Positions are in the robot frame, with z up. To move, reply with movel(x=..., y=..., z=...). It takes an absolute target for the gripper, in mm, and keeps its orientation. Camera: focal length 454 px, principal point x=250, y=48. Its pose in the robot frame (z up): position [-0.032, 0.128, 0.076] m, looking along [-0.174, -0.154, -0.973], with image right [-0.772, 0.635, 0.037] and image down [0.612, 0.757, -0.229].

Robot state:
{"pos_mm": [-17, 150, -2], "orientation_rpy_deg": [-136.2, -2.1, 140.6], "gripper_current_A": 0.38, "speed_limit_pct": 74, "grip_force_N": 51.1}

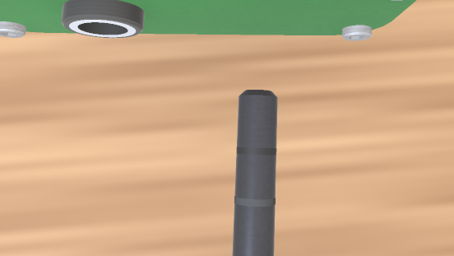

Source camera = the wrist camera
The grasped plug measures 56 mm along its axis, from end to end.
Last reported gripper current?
0.38 A
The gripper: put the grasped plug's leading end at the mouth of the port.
movel(x=-4, y=130, z=8)
